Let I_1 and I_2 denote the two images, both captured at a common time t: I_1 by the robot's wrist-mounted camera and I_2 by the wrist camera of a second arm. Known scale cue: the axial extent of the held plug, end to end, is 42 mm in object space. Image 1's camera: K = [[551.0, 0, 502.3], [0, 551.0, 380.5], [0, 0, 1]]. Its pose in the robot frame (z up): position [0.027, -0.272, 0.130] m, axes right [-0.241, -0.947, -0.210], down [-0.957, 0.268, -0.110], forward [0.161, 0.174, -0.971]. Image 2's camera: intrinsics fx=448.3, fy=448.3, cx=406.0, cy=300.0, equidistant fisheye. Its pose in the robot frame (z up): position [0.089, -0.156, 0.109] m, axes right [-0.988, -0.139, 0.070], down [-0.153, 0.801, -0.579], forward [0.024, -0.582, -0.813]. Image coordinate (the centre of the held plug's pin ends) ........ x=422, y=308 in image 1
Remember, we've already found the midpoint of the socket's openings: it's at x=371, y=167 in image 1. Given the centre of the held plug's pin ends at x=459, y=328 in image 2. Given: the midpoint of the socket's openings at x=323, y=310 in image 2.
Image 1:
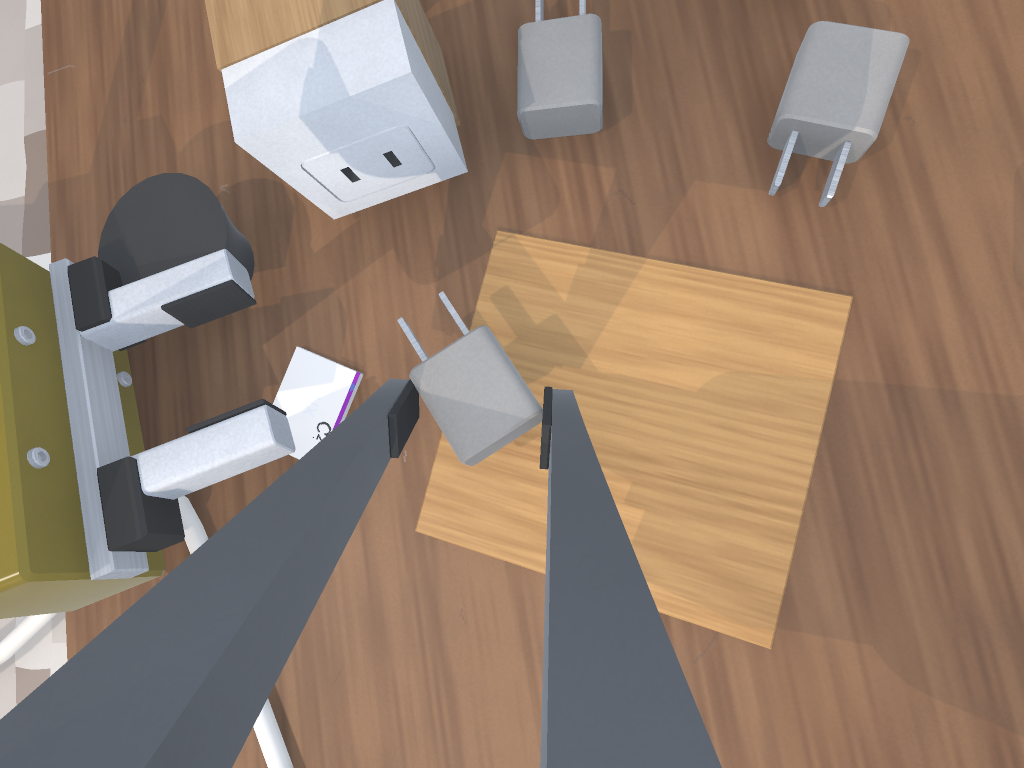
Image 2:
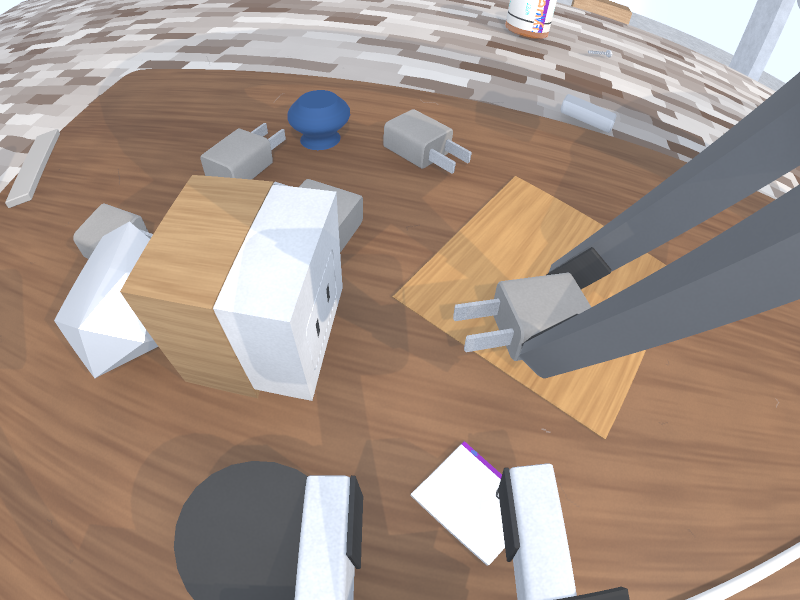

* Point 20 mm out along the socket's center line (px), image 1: x=386, y=234
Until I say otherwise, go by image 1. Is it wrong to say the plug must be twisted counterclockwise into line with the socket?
No
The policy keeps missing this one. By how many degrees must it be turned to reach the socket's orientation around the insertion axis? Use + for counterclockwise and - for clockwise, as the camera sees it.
8°
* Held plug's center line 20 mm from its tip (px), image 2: x=519, y=319
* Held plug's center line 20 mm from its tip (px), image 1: x=460, y=369
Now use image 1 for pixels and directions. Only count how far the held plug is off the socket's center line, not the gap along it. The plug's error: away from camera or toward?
Away from the camera.
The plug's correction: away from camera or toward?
Toward the camera.
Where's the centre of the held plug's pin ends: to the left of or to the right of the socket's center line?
Right
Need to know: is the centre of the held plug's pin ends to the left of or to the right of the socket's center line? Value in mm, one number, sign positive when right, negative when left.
4.8
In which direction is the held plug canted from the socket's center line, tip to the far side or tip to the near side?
Far side
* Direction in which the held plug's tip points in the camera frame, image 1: [-0.53, -0.81, 0.24]
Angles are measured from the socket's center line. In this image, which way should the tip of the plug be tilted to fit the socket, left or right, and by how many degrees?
Right, 17 degrees
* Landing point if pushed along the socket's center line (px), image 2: x=327, y=307
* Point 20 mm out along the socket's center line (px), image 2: x=388, y=320
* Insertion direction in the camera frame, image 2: [-0.99, -0.15, 0.02]
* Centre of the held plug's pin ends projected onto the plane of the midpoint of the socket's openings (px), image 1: x=390, y=169
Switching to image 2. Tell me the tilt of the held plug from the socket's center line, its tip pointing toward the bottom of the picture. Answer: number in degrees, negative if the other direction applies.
17
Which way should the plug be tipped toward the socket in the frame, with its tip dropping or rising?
rising
